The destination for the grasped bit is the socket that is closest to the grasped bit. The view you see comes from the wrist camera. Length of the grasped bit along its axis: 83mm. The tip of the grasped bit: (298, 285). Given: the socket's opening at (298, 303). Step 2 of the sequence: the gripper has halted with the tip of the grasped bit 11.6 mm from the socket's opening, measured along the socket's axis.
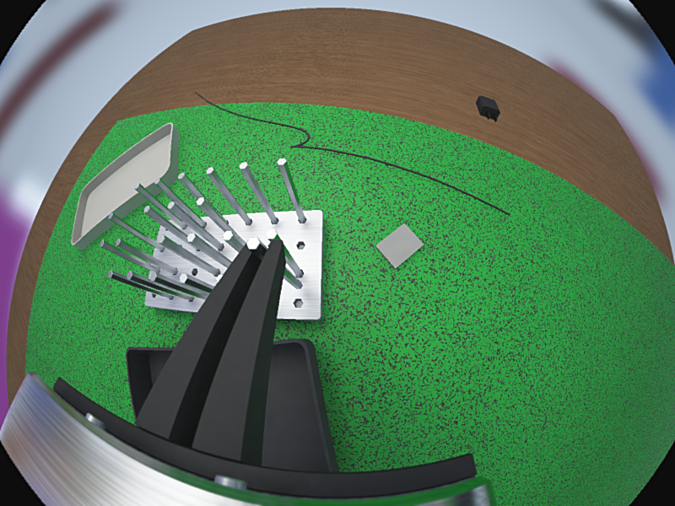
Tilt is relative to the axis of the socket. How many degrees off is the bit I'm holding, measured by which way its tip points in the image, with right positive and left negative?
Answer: 2°
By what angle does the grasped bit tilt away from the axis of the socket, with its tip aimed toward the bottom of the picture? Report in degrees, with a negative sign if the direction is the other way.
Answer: 0
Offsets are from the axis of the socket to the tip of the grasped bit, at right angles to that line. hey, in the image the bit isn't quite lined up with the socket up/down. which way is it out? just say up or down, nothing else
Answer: up
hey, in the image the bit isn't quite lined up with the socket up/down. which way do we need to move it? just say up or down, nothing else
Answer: down
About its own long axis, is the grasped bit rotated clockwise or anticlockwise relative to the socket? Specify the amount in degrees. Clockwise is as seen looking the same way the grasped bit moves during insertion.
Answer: Hard to tell from this view: probably between 8 degrees clockwise and 21 degrees anticlockwise. A closer look or another angle would help.
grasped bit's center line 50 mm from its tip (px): (277, 266)
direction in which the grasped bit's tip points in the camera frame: [0.08, 0.34, 0.94]
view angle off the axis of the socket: 14 degrees
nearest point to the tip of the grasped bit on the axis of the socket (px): (294, 300)
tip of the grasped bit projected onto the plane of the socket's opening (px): (301, 288)
